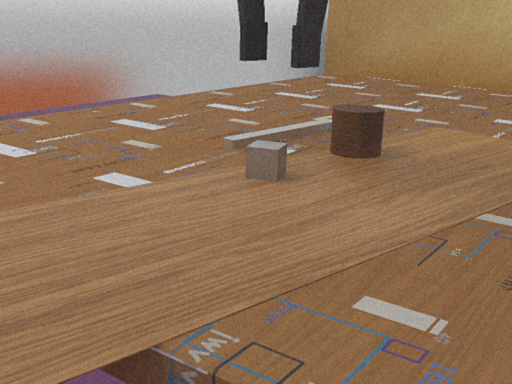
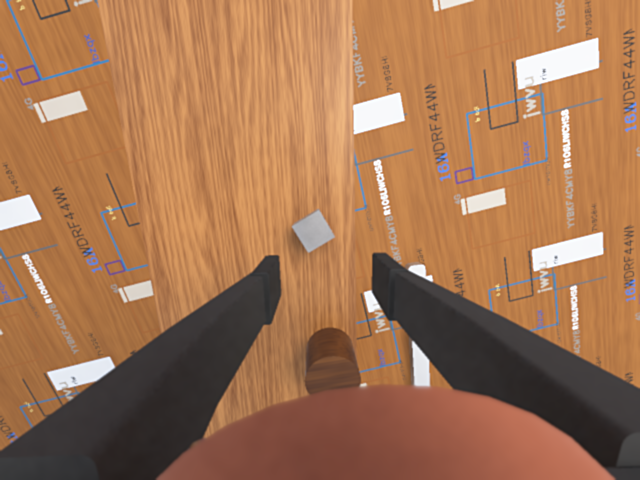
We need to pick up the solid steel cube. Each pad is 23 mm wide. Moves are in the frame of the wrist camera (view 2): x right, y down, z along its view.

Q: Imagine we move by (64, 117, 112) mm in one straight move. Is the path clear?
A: No
